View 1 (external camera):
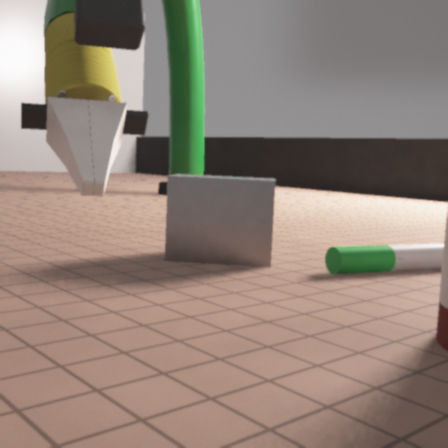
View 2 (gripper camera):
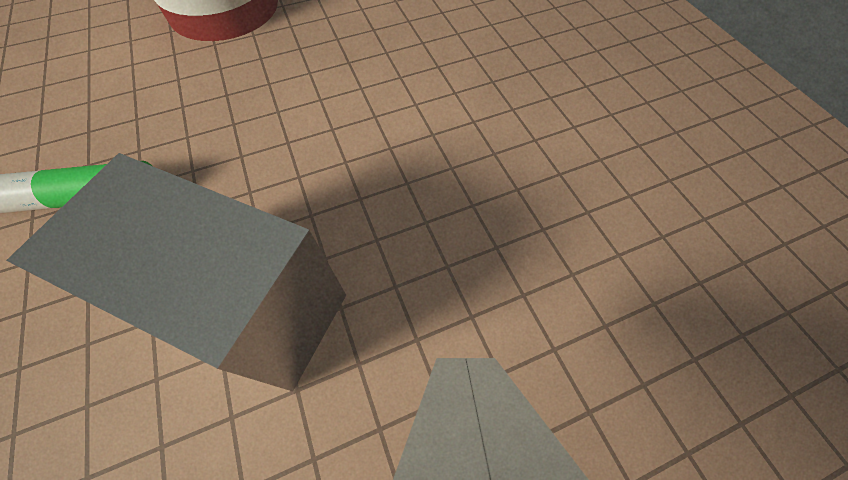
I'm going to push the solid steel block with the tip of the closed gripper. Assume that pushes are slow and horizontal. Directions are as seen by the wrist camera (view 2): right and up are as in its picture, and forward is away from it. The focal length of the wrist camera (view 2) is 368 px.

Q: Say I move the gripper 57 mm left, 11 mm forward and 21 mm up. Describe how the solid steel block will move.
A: It slides along with almost no turn.

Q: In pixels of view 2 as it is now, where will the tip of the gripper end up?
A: (254, 287)

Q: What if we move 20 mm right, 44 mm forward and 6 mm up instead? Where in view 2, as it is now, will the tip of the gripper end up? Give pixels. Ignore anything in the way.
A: (506, 314)
